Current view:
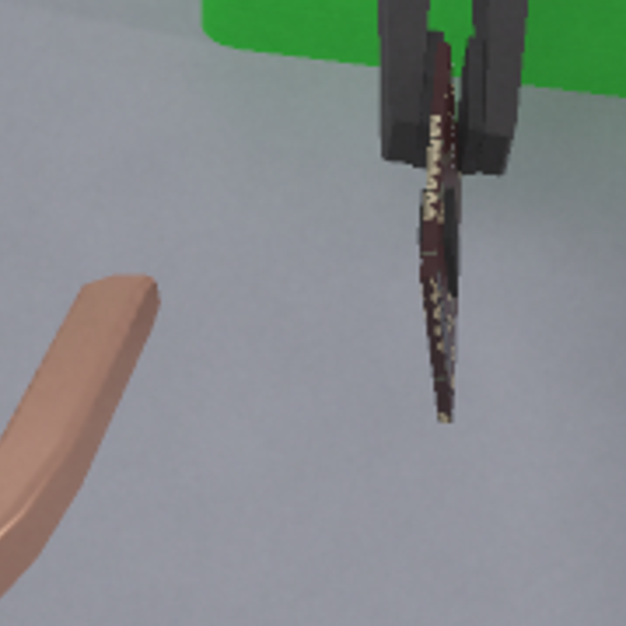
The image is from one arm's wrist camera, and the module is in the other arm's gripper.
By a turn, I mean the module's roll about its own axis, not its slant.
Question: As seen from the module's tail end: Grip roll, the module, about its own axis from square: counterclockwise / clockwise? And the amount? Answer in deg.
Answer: clockwise, 13 deg
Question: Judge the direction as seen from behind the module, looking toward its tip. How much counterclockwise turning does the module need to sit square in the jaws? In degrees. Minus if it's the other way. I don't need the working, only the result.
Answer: 13
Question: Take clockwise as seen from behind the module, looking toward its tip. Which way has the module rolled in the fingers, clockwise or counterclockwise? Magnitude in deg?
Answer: clockwise, 13 deg
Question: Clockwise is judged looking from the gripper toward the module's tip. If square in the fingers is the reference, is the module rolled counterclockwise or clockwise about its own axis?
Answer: clockwise
